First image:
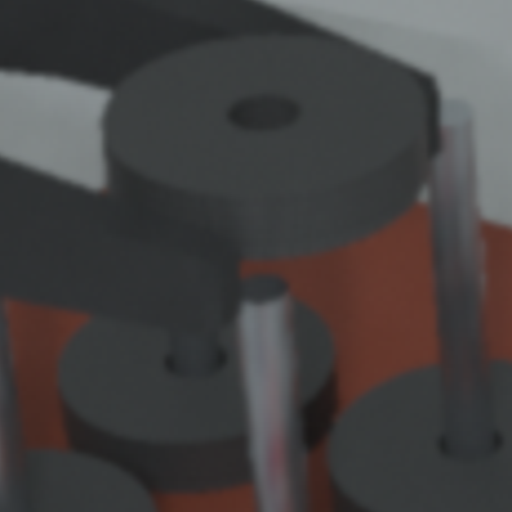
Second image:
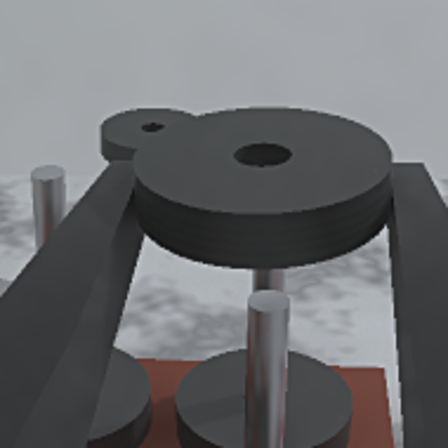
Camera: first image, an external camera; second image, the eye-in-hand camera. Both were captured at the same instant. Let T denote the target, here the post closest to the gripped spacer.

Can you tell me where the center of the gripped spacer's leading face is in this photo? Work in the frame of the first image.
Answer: x=267, y=176
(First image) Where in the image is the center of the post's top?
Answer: x=261, y=288
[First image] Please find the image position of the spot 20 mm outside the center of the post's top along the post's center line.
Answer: x=248, y=155
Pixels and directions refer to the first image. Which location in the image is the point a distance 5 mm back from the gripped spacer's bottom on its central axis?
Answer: x=265, y=142
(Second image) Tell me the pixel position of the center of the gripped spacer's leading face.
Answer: x=263, y=207
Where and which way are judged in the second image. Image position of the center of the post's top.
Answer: x=269, y=300
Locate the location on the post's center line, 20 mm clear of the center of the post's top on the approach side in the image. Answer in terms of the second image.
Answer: x=273, y=191
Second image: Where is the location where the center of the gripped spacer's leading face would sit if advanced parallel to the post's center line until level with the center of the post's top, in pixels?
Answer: x=260, y=295
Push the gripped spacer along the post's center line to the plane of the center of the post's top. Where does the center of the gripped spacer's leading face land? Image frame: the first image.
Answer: x=278, y=286
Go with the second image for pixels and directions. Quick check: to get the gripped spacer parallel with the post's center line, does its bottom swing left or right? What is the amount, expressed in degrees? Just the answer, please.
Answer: left, 3°
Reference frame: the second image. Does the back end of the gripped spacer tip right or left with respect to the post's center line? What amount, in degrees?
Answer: left, 3°
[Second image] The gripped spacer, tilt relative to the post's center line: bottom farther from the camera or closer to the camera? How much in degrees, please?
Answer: 0°
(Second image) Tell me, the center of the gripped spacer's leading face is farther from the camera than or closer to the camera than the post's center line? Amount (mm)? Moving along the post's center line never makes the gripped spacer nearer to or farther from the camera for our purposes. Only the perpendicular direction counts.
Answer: farther, 1.6 mm
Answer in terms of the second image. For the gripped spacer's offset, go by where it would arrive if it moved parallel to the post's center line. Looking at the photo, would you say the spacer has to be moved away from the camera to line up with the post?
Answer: No
